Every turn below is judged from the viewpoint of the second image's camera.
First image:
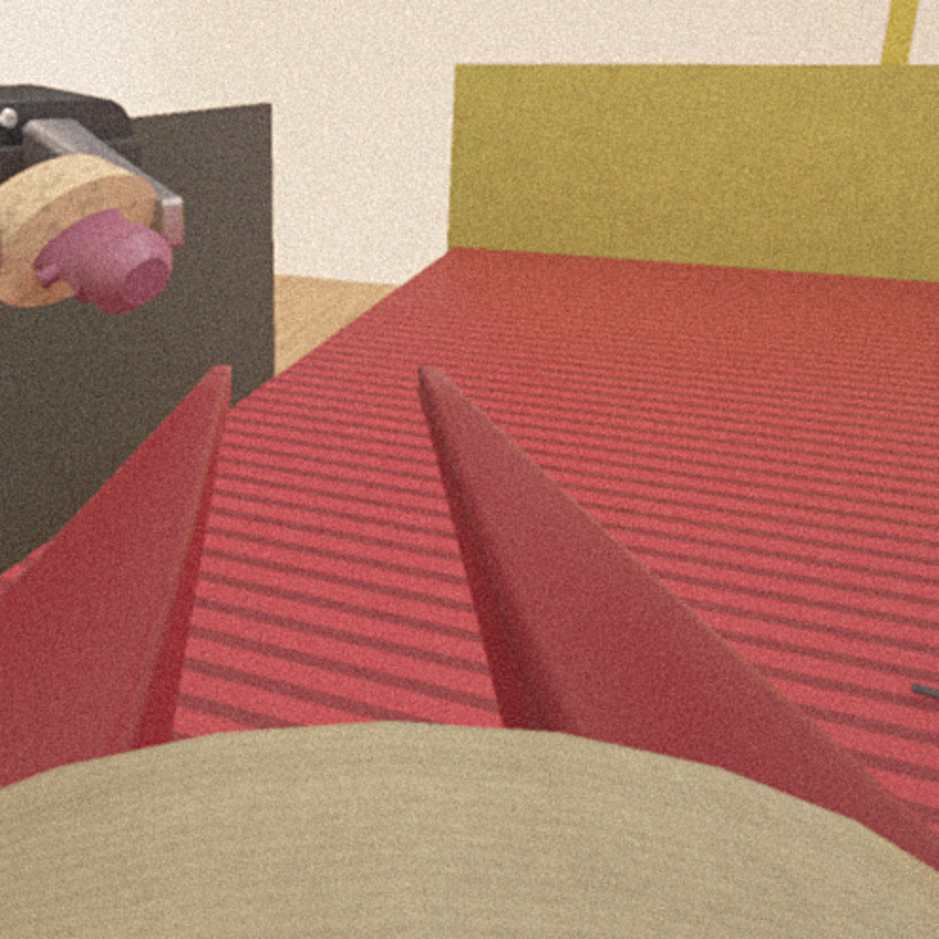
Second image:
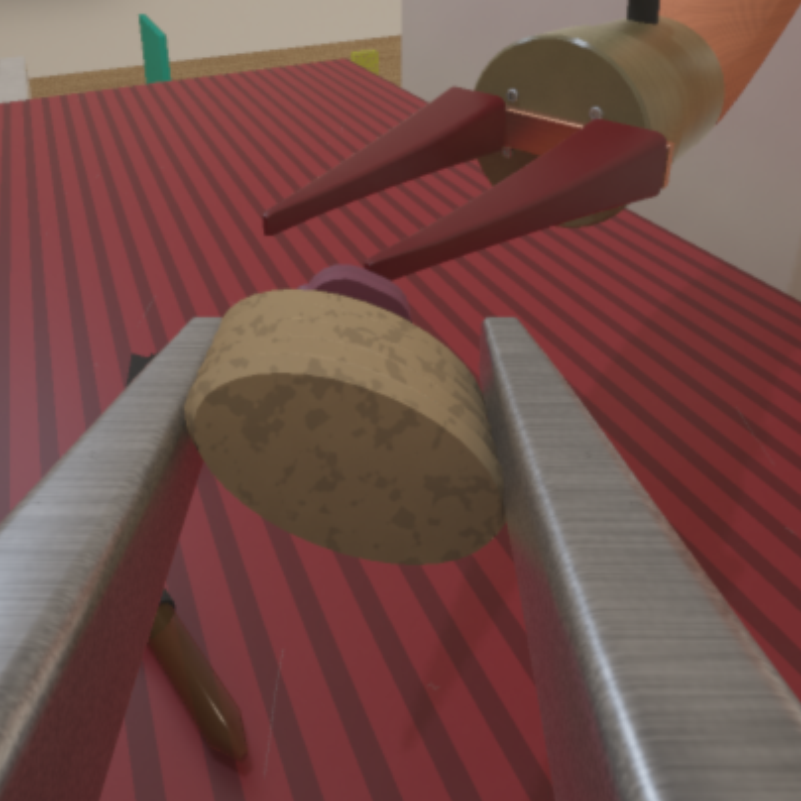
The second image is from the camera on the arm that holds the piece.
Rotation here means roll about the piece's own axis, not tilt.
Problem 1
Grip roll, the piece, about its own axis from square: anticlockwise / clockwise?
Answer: clockwise

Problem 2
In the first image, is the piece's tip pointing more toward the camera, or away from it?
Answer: toward

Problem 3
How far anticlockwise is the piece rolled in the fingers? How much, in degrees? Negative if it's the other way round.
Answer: -26
